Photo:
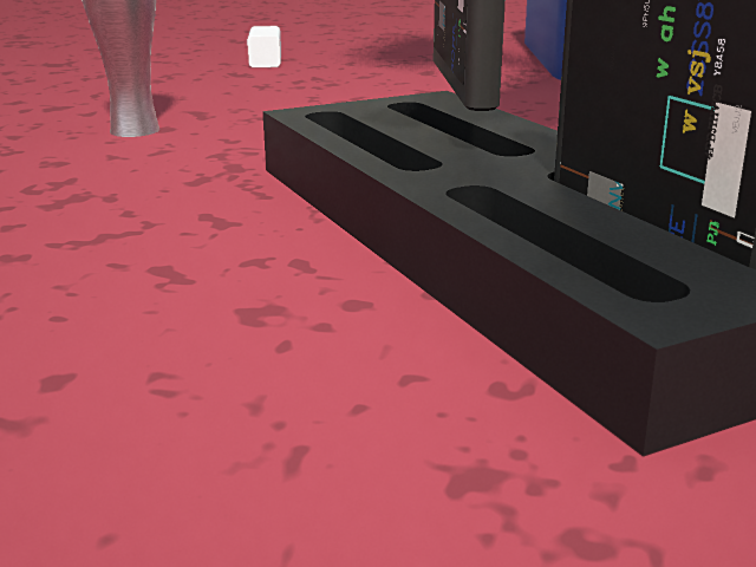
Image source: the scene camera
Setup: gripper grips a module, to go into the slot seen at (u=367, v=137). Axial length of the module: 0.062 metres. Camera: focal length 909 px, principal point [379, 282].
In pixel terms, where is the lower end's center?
[462, 83]
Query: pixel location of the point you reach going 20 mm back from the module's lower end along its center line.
[465, 4]
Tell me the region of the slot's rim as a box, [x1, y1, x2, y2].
[307, 111, 440, 170]
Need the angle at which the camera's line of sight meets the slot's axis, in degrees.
75 degrees
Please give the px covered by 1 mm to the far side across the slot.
1.0
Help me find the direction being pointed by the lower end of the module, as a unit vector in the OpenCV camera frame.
[0.00, 0.91, 0.41]
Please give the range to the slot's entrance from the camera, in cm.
23.5 cm
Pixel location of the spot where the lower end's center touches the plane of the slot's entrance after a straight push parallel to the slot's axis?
[461, 127]
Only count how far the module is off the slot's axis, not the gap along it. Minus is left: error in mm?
24 mm
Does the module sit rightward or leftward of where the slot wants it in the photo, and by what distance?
Rightward, 24 mm
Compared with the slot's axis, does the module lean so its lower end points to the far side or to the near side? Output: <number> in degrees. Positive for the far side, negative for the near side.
0
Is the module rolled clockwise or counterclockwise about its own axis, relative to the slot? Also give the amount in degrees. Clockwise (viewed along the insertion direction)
clockwise, 22 degrees
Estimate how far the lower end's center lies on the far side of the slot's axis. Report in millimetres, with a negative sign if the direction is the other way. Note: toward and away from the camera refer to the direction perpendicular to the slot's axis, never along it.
11
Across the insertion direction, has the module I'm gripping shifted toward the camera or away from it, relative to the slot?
It has shifted away from the camera.
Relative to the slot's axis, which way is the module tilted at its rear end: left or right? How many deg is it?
0 degrees
